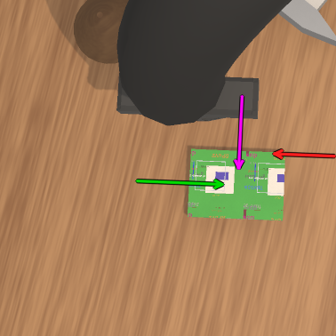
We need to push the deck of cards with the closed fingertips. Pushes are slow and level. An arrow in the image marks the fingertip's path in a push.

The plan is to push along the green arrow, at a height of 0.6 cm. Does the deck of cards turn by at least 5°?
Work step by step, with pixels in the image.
The push goes from [137, 181] to [222, 184].
In the image, it goes mostly right.
The center of mass is at [237, 184].
The push's line passes through the center of mass.
Pushing right, through the center of mass, slides it with almost no turn.
Answer: No.
